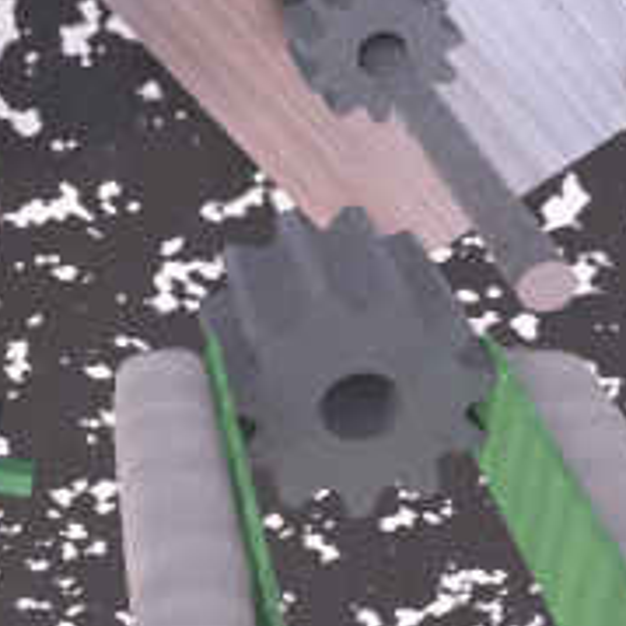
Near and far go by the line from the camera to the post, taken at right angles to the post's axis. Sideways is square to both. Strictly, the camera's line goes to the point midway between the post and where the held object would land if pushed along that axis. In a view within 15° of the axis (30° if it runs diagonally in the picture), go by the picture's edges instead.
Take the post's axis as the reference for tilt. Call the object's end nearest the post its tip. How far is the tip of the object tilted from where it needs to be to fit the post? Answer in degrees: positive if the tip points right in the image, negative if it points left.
-2°

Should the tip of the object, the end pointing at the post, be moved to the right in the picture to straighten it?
Yes

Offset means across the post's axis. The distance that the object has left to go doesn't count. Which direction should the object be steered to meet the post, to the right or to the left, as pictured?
It should be steered to the right.

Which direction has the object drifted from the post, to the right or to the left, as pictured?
It has drifted to the left.

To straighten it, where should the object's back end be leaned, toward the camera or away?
It should be leaned away from the camera.
